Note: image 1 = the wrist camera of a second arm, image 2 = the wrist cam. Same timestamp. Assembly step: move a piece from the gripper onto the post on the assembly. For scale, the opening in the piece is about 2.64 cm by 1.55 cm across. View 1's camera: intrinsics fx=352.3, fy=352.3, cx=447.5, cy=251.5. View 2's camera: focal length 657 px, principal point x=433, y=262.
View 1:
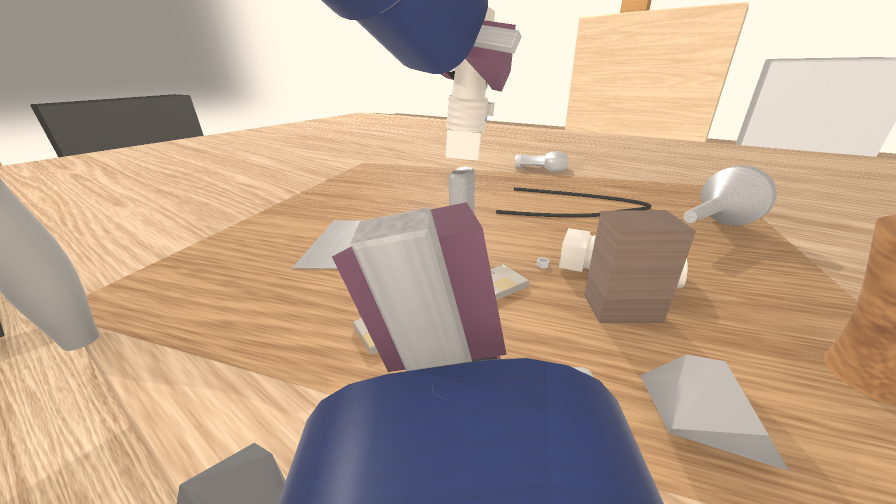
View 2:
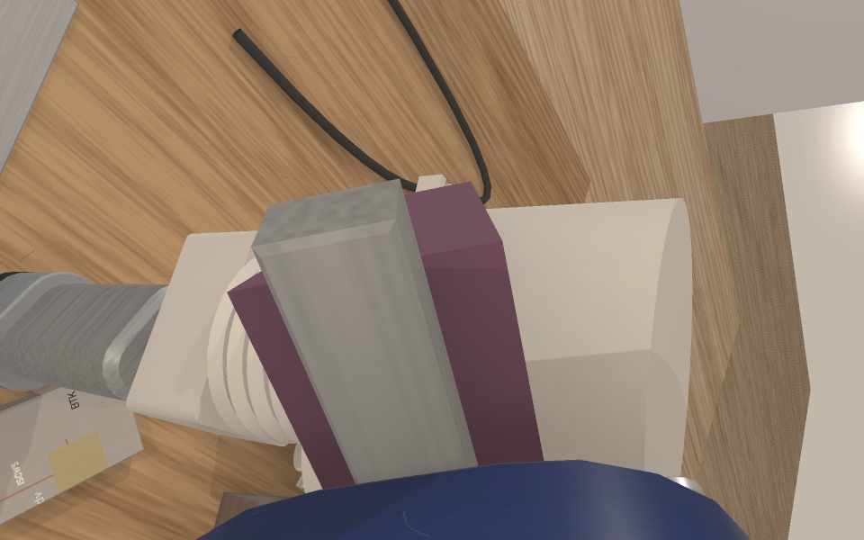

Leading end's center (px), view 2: x=204, y=335
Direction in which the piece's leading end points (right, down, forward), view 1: [-0.07, 0.89, 0.45]
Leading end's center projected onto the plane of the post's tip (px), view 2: x=172, y=332
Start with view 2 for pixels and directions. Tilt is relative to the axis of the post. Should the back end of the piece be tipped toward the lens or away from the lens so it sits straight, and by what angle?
Toward the lens, 5.6°
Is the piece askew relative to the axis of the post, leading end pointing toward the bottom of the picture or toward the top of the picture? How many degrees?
0.5° down
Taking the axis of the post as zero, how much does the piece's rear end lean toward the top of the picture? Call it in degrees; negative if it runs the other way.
0.5
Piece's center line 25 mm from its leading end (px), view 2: x=303, y=342
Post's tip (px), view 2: x=164, y=342
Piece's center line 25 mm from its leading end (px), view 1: x=466, y=117
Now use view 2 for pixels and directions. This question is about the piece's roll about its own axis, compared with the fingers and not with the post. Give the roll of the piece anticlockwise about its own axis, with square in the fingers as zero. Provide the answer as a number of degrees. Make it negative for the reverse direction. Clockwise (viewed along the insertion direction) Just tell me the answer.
31.1
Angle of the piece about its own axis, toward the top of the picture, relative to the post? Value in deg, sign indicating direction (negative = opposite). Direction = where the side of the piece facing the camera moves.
-20.4
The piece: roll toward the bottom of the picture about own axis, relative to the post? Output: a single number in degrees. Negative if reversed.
20.4
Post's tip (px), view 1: x=461, y=170
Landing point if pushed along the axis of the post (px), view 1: x=463, y=169
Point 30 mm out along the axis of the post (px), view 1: x=461, y=126
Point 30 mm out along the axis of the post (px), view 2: x=261, y=352
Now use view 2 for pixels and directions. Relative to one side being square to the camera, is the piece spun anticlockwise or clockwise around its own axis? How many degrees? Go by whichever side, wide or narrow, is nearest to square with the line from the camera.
14.8° clockwise
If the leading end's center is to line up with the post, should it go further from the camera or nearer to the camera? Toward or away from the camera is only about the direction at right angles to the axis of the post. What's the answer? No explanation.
Nearer
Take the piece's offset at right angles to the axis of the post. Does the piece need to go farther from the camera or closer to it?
Closer to the camera, by 1.4 mm.
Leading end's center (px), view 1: x=463, y=154
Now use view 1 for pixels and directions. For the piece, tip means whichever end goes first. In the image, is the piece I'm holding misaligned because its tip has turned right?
No
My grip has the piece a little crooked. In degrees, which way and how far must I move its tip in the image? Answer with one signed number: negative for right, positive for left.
-5.4°
